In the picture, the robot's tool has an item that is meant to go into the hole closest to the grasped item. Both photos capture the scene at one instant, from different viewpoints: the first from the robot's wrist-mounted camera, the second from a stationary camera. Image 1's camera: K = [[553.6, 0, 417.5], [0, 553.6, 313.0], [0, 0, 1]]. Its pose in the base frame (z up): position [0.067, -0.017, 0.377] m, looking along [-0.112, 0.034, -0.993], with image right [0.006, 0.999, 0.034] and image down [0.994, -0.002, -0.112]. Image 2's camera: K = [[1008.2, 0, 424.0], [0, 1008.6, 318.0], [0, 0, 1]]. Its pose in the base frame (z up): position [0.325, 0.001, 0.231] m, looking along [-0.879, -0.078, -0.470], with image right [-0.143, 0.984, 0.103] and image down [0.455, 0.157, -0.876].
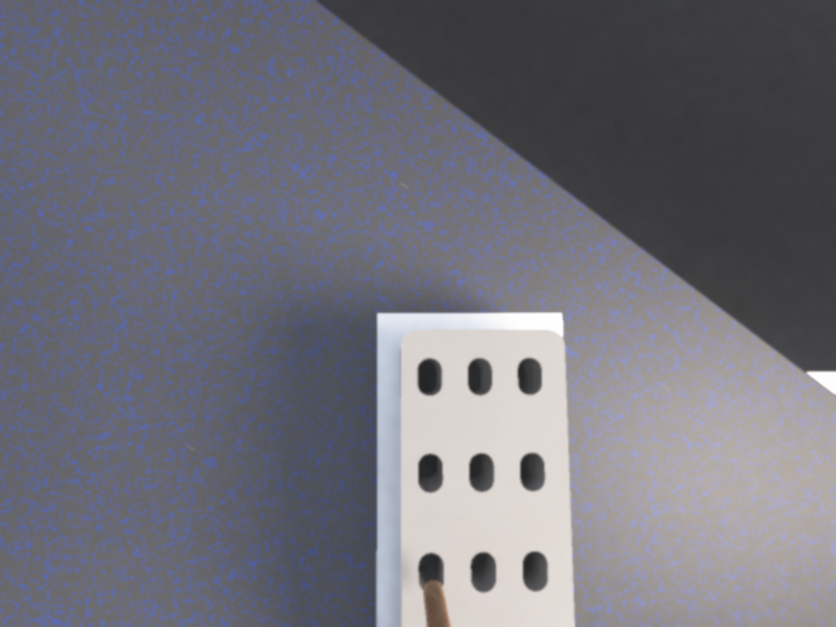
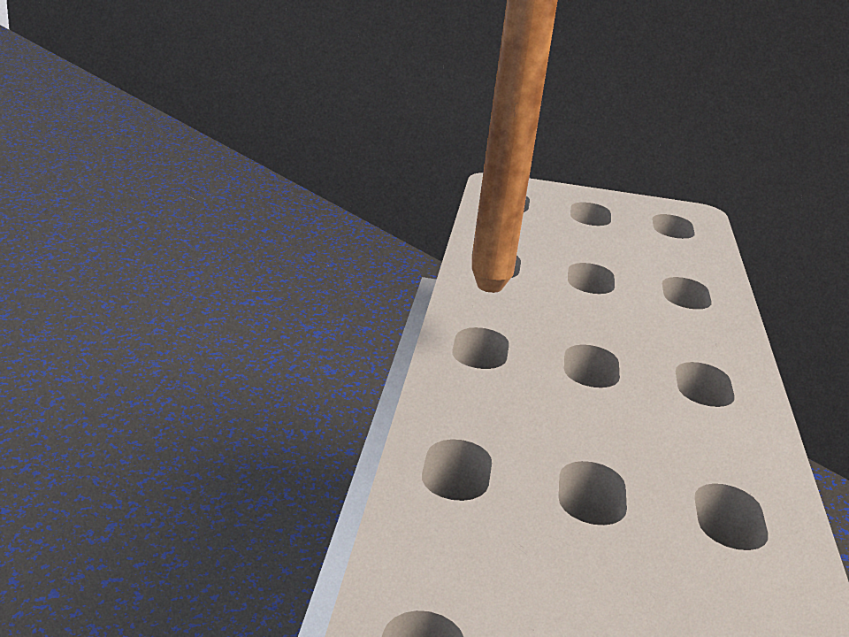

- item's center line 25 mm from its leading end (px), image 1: [437, 622]
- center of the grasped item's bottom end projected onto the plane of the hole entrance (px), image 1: [431, 579]
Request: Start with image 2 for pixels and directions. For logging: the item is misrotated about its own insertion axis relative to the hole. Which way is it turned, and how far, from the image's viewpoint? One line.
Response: counterclockwise 5 degrees
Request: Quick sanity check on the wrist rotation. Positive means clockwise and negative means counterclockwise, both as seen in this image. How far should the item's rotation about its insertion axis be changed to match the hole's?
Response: 5°
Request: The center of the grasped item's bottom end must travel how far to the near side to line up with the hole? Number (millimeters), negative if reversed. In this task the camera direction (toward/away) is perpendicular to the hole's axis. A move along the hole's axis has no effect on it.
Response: -2.7
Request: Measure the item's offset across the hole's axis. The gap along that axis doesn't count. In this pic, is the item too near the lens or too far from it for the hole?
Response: Too near
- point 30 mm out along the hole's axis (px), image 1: [435, 601]
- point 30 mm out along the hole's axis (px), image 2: [501, 208]
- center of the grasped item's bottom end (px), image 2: [489, 282]
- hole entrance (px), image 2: [480, 347]
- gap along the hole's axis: 15.7 mm
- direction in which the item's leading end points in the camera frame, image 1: [-0.03, 0.11, 0.99]
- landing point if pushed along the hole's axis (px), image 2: [479, 354]
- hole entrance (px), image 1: [431, 573]
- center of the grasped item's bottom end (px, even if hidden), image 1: [433, 594]
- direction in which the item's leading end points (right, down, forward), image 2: [-0.10, 0.88, 0.47]
